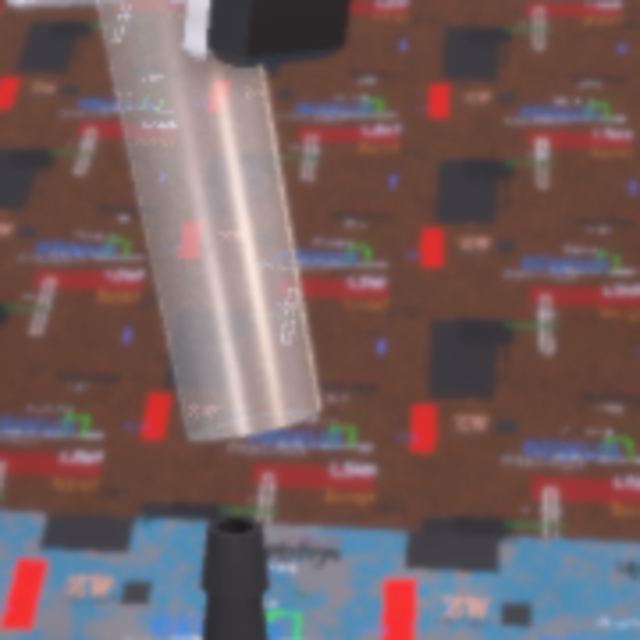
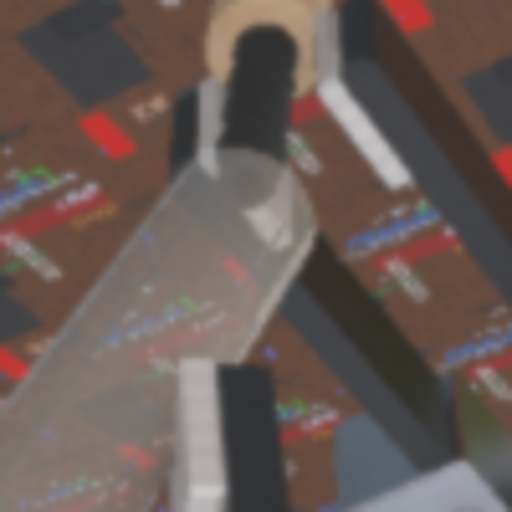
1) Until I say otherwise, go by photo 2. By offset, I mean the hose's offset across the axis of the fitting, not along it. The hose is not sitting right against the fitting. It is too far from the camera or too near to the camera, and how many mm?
Too near to the camera, by 2.6 mm.
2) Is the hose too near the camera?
Yes
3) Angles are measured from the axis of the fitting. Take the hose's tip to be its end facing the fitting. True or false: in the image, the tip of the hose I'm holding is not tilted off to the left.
True
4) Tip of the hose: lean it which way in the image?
Left
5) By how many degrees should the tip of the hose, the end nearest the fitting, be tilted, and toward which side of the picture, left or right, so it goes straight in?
15° to the left
